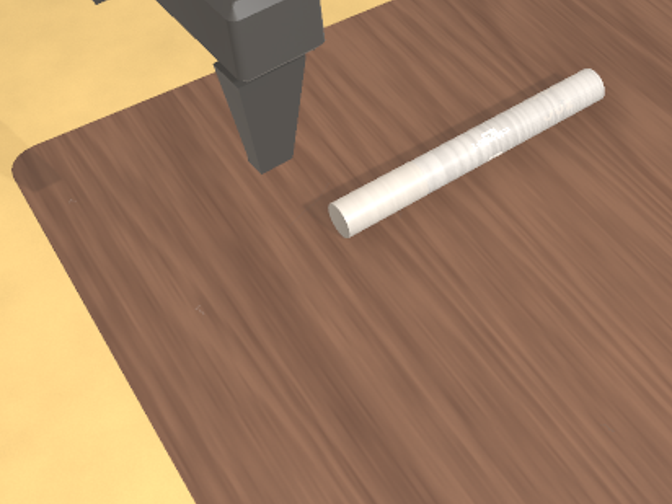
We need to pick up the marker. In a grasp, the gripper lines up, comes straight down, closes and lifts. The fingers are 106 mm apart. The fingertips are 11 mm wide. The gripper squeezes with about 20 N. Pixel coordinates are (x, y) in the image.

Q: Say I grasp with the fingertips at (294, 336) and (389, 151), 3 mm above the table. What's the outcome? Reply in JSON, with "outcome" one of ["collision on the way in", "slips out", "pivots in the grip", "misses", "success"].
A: {"outcome": "slips out"}
